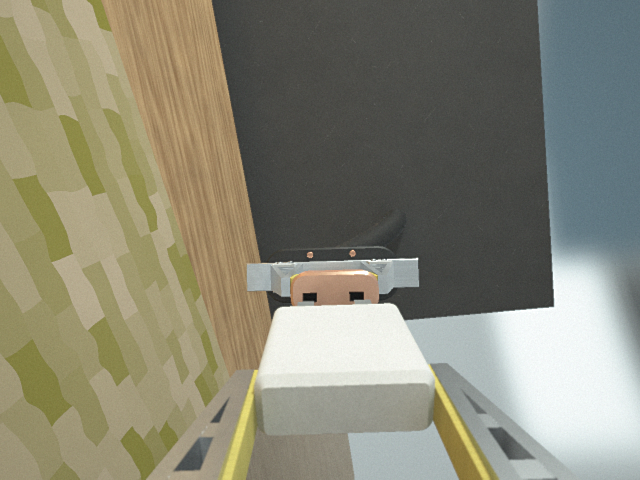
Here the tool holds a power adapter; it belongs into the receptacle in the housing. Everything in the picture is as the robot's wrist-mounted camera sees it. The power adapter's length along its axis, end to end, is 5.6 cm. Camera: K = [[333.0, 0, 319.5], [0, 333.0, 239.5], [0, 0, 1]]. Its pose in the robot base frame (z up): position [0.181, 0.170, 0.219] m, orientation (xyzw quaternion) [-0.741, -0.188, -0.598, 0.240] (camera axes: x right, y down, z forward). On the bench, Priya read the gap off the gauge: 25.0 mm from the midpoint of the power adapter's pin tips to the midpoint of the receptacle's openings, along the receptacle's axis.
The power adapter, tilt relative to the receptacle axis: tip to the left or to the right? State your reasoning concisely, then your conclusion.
Tip at (334, 304)
50 mm back along its center line: (343, 390)
If it were straight, that would be at (337, 335)
The difference has a component of 6.0 px to the right
At about 4.08 px/mm, that's 6.0 / 4.08 = 1.5 mm
Its back end leans asin(1.5 / 50) = 2° that way, so its tip points to the left
So: Left
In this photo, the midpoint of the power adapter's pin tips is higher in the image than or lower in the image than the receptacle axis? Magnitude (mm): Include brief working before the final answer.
Tip at (334, 304), receptacle at (333, 296)
Gap along the axis ≈ 25.0 mm
Pushed straight in, it lands at (333, 296)
Its miss has a component of 0.0 px toward the bottom of the picture
Scale that way ≈ 2.15 px/mm
Offset = 0.0 / 2.15 = 0.0 mm
So: 0.0 mm
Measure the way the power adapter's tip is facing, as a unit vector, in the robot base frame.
[0.64, 0.76, -0.14]
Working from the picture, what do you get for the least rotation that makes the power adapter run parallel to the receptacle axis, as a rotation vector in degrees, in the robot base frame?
[-2, -1, -16]
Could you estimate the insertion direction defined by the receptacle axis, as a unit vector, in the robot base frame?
[0.83, 0.54, -0.15]
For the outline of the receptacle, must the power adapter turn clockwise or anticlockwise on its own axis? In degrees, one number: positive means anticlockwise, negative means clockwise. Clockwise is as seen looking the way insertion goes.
0
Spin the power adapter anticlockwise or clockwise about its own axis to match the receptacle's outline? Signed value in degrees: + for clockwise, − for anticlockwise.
0
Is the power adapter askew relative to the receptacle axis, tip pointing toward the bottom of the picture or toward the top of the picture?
Up
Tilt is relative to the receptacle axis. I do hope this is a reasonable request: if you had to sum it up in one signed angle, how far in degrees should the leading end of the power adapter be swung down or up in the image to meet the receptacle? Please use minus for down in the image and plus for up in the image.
-16°
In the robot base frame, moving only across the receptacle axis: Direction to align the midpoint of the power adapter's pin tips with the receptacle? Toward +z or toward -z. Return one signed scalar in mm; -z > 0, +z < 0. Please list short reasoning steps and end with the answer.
Move to the right ≈ 0.0 mm, along [0.19, -0.02, 0.98]
Move toward the bottom of the picture ≈ 0.0 mm, along [0.53, -0.84, -0.12]
z: 0.0 × 0.98 + 0.0 × -0.12 = 0.0 mm
So: 0.0
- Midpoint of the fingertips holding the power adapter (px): (342, 382)
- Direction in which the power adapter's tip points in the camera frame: [-0.01, -0.23, 0.97]
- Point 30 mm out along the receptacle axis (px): (334, 306)
